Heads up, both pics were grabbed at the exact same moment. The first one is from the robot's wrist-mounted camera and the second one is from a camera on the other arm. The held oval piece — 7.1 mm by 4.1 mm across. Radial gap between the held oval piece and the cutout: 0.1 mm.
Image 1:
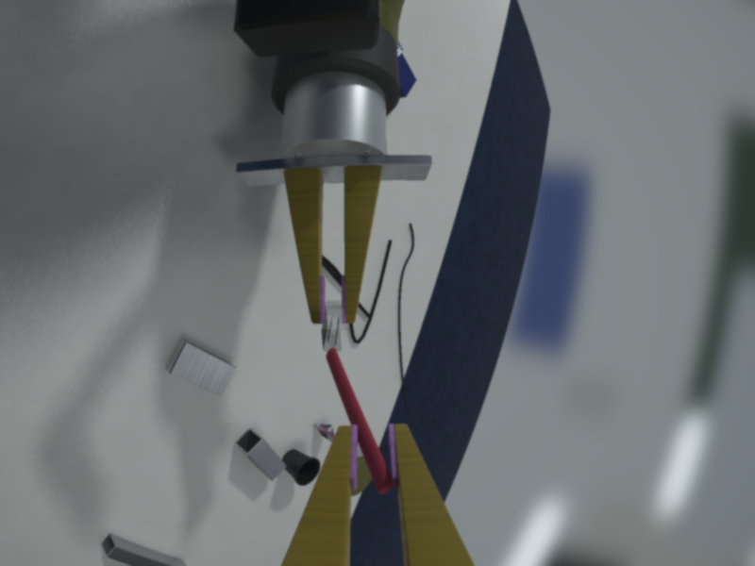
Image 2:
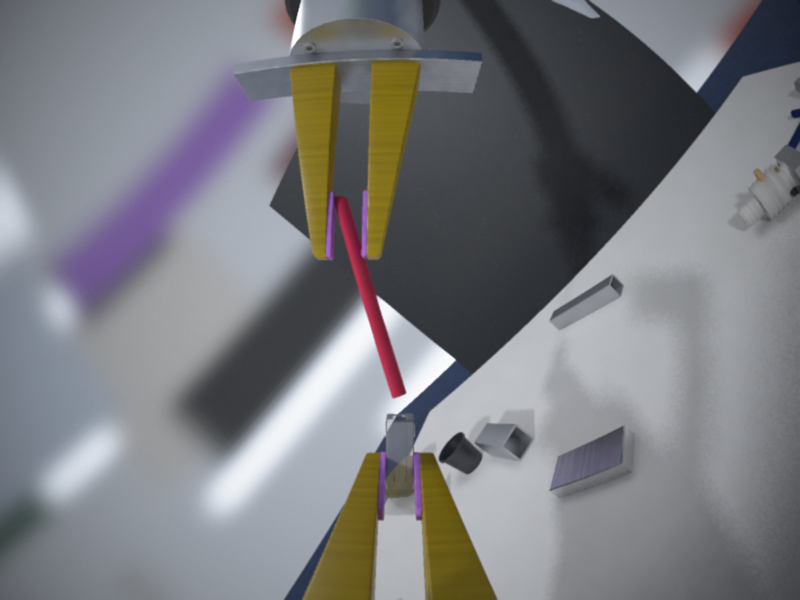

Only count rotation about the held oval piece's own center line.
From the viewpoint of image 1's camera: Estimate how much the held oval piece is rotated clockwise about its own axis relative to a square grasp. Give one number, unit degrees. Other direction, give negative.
+30
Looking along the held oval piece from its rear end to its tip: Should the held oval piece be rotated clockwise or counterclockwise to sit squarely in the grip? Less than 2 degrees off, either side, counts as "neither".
counterclockwise
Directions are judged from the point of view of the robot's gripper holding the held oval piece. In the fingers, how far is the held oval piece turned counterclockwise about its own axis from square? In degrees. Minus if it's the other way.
-30
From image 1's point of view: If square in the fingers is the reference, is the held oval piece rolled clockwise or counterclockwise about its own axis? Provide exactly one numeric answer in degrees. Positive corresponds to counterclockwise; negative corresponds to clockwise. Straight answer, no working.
-30
